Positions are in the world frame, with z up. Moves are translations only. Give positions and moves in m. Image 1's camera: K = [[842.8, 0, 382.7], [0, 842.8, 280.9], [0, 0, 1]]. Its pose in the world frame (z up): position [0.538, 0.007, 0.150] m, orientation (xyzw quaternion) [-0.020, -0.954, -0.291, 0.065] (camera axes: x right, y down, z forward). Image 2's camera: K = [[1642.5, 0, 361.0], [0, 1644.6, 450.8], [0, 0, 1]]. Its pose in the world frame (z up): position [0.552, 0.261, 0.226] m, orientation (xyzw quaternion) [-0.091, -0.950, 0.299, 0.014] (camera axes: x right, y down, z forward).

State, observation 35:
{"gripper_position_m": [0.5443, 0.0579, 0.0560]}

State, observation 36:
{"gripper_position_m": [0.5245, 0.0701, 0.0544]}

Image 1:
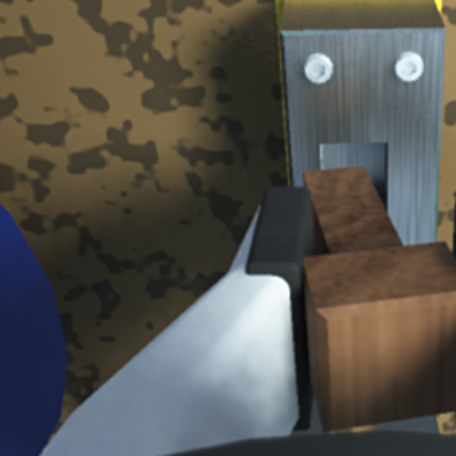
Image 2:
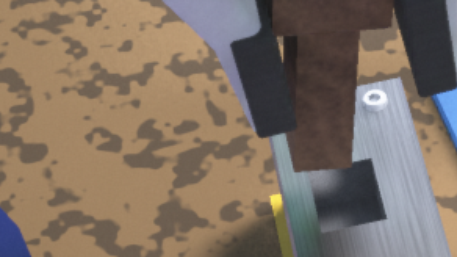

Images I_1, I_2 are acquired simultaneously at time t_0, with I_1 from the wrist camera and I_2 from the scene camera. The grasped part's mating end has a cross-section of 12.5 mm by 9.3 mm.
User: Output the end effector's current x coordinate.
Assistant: 0.5245 m

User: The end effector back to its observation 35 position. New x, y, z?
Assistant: [0.5443, 0.0579, 0.0560]

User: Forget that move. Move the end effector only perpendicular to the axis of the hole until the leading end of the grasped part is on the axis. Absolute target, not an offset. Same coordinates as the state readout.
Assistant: [0.5212, 0.0719, 0.0547]
